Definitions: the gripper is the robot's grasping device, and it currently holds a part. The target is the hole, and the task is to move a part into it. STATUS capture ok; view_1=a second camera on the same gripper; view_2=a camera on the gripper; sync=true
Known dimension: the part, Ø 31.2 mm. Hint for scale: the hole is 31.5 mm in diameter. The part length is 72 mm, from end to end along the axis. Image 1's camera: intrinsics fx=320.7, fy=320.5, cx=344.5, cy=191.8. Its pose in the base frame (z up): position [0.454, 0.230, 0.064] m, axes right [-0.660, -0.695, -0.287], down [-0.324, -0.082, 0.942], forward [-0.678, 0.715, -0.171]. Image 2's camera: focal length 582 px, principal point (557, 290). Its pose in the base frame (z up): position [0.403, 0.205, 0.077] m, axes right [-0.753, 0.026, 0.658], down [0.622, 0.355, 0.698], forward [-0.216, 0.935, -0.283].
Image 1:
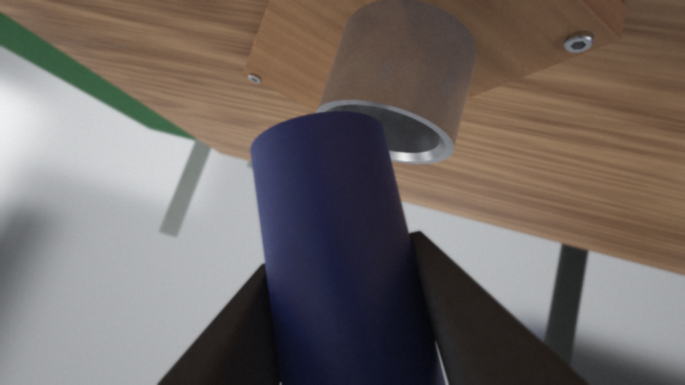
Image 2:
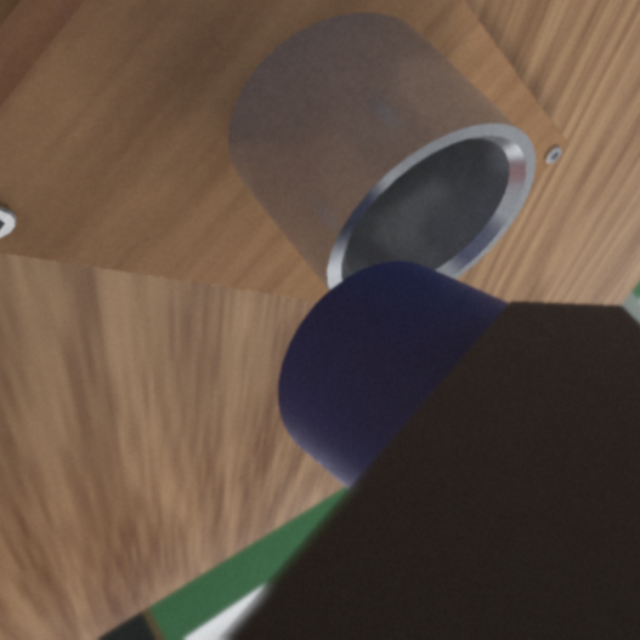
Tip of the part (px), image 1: (318, 145)
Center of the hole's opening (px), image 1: (382, 137)
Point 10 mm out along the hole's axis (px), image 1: (372, 169)
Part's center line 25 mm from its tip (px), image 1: (338, 251)
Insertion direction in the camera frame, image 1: [0.29, -0.94, 0.17]
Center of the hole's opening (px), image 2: (441, 226)
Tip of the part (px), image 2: (381, 362)
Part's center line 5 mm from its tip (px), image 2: (402, 375)
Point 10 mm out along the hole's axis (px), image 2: (480, 269)
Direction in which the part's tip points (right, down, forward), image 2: [-0.78, -0.31, 0.55]
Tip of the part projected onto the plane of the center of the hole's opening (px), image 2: (337, 305)
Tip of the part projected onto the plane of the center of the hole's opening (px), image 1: (333, 100)

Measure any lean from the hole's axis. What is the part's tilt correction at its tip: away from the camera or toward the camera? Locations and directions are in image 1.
The tip needs 6° toward the camera.

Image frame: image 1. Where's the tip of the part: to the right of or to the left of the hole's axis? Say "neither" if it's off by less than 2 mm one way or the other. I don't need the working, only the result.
Left

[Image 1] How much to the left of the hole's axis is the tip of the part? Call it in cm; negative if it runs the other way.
1.50

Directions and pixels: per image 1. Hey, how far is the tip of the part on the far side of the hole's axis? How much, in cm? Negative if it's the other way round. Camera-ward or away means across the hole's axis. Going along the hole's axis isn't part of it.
-1.35

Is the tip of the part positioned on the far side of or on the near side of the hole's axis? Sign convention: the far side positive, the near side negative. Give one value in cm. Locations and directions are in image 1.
-1.35

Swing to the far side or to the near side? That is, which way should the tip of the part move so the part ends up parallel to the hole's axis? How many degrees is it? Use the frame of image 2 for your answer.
23 degrees to the near side

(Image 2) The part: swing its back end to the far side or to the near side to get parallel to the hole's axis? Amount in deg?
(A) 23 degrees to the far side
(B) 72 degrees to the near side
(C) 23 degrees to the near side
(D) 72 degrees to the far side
A
